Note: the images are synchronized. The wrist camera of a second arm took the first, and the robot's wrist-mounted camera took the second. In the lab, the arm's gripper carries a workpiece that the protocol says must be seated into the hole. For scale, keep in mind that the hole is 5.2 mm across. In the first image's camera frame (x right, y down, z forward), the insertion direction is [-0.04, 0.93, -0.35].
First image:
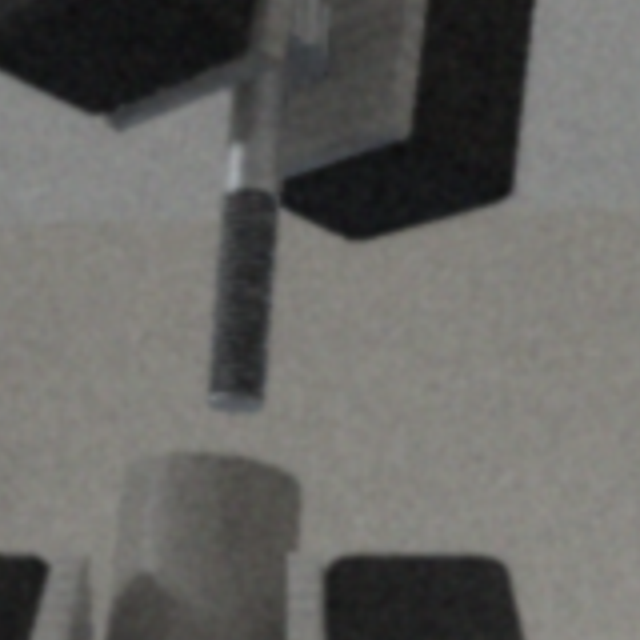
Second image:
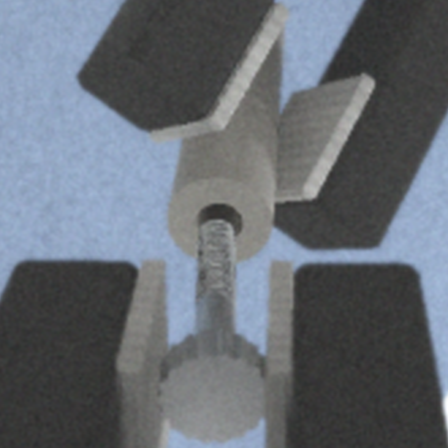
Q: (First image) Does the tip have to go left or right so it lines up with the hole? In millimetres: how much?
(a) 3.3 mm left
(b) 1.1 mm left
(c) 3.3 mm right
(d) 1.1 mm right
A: b
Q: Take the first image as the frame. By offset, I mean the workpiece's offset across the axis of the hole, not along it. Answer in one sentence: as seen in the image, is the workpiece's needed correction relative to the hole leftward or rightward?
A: Its needed correction is leftward.
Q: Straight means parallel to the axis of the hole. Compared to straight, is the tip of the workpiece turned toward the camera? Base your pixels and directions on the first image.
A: No
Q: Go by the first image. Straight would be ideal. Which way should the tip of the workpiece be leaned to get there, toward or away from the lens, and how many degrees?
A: Toward the lens, 6°
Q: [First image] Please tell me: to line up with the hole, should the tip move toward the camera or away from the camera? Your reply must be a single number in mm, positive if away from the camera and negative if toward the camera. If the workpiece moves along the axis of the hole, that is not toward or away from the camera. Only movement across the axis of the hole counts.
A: 1.6
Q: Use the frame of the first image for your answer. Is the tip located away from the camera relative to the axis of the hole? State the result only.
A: No
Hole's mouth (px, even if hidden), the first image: (212, 485)
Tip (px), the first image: (235, 406)
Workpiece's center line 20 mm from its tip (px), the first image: (257, 122)
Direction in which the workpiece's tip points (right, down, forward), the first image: [-0.05, 0.97, -0.25]
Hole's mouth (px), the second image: (219, 222)
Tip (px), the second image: (216, 234)
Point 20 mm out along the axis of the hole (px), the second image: (204, 340)
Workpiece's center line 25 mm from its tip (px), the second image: (214, 378)
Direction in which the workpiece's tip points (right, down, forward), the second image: [-0.09, -0.48, 0.87]
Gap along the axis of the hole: 5.0 mm
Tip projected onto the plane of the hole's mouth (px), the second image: (220, 208)
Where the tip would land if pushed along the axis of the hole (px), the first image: (230, 478)
